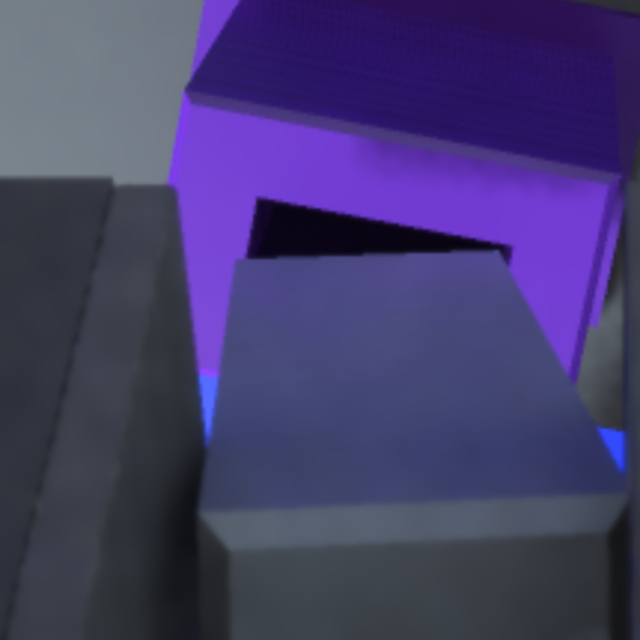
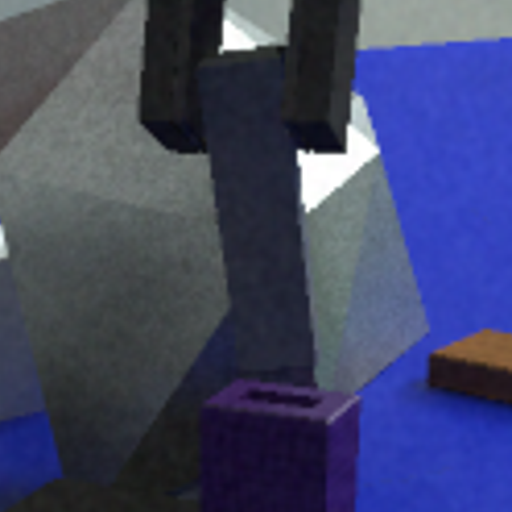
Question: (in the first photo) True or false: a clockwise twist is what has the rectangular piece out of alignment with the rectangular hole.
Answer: False
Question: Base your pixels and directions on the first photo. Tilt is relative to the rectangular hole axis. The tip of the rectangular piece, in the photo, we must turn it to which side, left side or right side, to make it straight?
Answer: right
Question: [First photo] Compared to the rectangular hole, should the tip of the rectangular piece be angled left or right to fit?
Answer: Right.
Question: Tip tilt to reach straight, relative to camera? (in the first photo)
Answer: 11° toward the camera.
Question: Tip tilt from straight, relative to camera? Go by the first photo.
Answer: 11° away from the camera.
